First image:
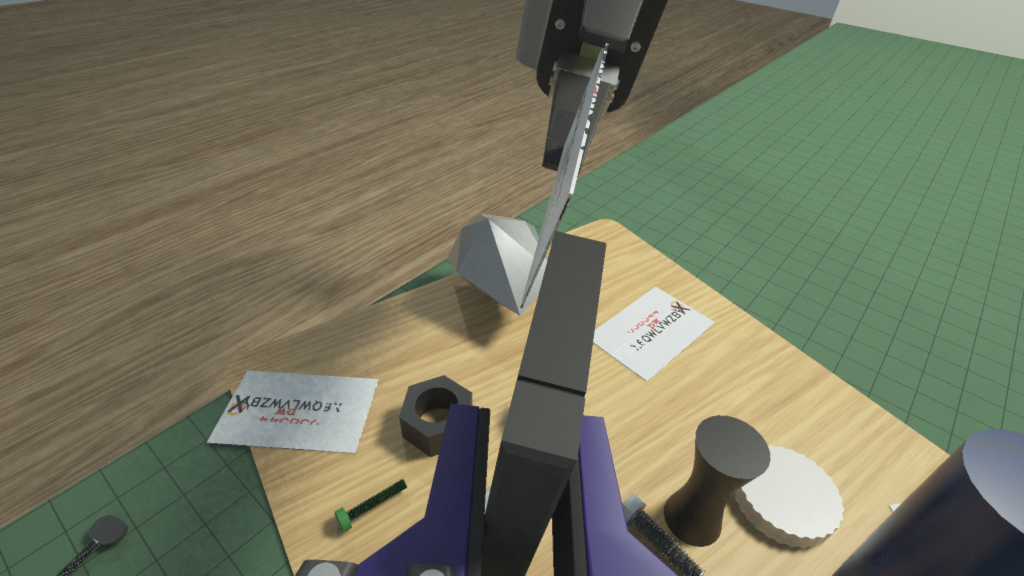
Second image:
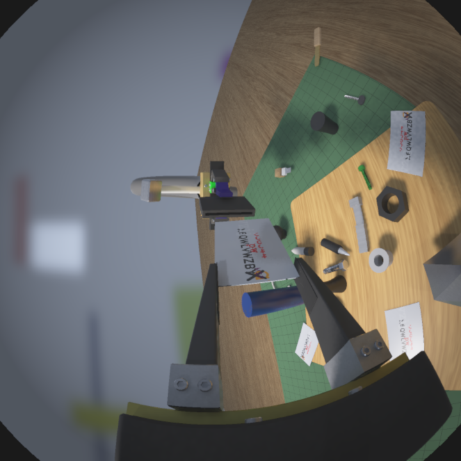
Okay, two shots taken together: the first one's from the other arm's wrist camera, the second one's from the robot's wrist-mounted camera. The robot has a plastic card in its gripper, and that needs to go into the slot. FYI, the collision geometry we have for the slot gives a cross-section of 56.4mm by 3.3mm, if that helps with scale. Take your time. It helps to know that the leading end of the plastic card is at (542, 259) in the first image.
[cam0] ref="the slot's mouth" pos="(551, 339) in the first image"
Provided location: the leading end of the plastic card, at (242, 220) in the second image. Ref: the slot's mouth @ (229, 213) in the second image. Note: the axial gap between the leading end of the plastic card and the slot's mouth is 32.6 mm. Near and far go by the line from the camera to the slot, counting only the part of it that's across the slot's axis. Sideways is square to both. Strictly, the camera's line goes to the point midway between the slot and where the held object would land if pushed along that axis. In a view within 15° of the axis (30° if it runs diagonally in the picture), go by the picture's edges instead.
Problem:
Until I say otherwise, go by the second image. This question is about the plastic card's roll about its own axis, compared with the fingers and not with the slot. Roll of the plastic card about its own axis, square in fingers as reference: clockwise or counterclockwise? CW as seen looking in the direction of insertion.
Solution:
counterclockwise
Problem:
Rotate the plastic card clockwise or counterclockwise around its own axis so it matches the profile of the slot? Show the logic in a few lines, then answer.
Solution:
Across its tip, its midline runs from (216, 222) to (267, 218)
Matched to the slot, that would run from (216, 219) to (266, 221)
So it's rolled about 7° counterclockwise
=> clockwise
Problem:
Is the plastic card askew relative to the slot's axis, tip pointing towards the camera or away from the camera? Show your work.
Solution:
Tip at (242, 220)
50 mm back along its center line: (250, 249)
If it were straight, that would be at (259, 249)
The difference has a component of 4.1 px towards the camera
At about 0.97 px/mm, that's 4.1 / 0.97 = 4.2 mm
Its rear end leans asin(4.2 / 50) = 5° that way, so its tip points away from the camera
=> away
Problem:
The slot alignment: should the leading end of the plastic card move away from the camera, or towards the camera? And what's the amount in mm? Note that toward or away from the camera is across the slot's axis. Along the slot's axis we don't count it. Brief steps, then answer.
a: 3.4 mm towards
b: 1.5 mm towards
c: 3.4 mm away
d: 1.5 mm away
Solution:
The second image: tip at (242, 220), slot at (229, 213)
The first image: tip at (542, 259), slot at (551, 339)
Let g be the gap along the axis, d the offset away from the second image's camera, and s the offset to the right in the second image
s ≈ 8.0 mm
In the second image it looks 11.9 mm out along the axis: 0.47 g + 0.88 d - 0.04 s = 11.9
In the first image it looks 21.6 mm out along the axis: 0.76 g - 0.37 d - 0.54 s = 21.6
Solving: g = 32.4 mm, d = -3.4 mm
=> c
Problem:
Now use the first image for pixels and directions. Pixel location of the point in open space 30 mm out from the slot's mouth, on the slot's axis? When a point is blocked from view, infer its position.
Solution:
(568, 258)
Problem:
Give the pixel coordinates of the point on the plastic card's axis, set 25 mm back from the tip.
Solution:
(557, 200)
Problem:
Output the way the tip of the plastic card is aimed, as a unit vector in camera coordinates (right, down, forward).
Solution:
[-0.23, 0.78, -0.59]
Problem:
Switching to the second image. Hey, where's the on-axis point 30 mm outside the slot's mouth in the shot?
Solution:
(236, 225)
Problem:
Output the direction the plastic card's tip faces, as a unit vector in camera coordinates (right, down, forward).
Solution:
[-0.07, -0.49, 0.87]
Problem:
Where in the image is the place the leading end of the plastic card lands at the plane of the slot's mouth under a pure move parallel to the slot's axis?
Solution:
(234, 207)
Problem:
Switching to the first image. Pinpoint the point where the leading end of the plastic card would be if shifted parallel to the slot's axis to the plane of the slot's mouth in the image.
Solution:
(519, 345)
